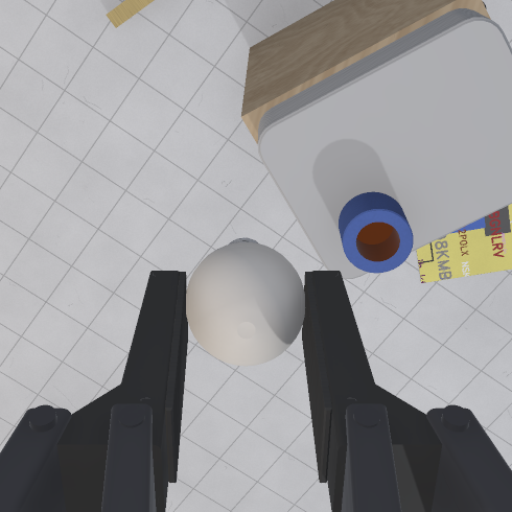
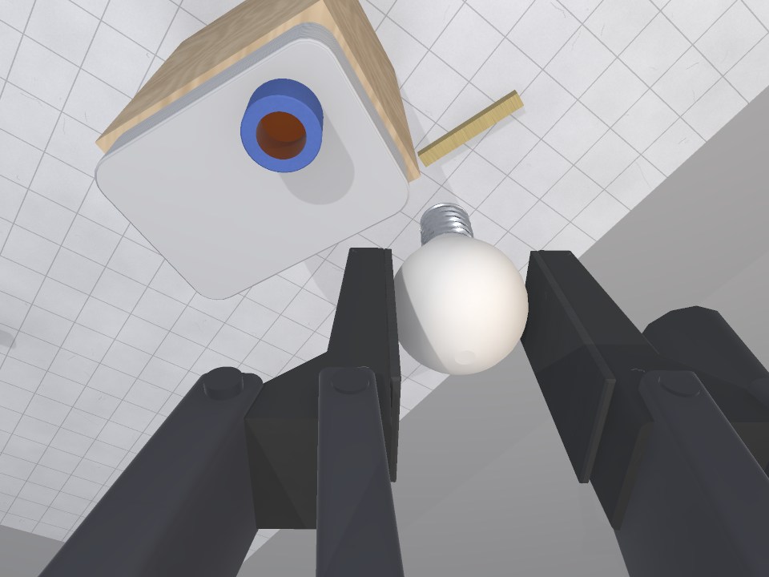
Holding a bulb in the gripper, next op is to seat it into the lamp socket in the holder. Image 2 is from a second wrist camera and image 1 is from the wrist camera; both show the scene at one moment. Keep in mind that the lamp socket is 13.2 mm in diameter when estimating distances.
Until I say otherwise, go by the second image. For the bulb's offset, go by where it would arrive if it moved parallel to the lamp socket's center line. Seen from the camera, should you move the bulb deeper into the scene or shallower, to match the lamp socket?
Shallower

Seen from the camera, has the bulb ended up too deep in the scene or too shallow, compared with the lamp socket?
Too deep
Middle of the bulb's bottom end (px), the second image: [444, 222]
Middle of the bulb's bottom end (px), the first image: [243, 258]

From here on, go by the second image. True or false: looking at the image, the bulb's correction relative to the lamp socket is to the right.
False

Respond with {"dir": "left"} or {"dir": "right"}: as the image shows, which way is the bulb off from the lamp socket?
{"dir": "right"}
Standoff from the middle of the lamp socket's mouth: 30 mm
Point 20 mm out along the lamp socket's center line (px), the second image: [274, 169]
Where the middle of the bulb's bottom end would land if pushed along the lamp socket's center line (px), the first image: [246, 212]
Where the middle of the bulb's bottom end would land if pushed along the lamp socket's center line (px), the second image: [428, 166]
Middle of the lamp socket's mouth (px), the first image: [378, 242]
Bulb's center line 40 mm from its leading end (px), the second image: [464, 352]
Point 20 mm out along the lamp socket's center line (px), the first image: [388, 273]

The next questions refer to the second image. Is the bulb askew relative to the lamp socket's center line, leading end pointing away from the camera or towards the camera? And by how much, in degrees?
Towards, 6°

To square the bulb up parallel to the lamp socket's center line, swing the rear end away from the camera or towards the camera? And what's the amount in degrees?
Towards, 6°
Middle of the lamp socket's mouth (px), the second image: [281, 136]
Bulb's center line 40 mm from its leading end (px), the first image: [246, 327]

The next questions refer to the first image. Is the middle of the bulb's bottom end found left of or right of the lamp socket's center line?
Left

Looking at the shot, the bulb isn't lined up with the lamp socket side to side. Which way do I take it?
Right
